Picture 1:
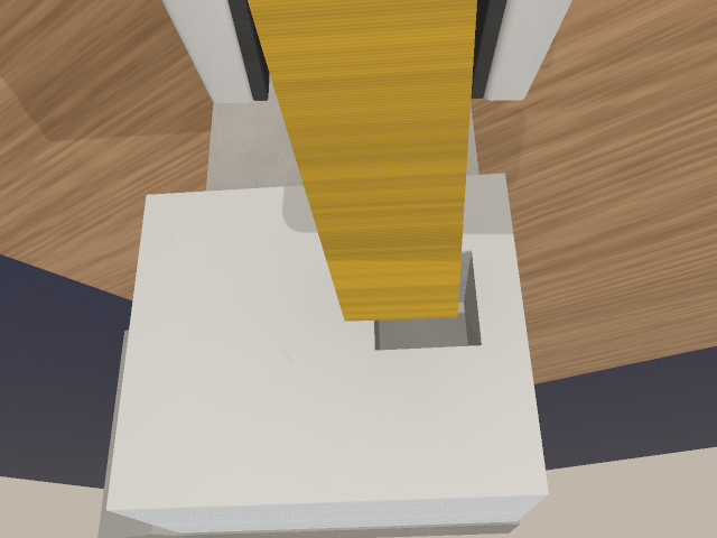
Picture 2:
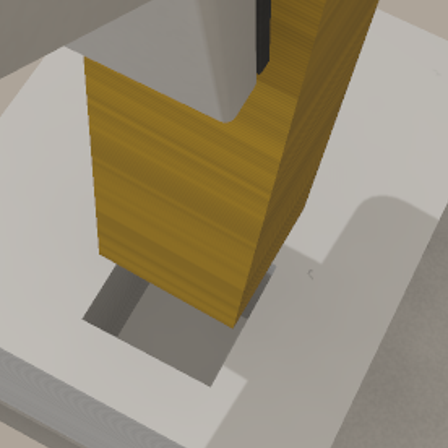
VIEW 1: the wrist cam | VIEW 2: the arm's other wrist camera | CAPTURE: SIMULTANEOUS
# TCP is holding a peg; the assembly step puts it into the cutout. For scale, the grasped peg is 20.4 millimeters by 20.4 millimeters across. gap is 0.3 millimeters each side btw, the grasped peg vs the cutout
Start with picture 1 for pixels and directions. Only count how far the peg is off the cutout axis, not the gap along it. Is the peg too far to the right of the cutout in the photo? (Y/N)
N
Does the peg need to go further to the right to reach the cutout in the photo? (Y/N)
Y
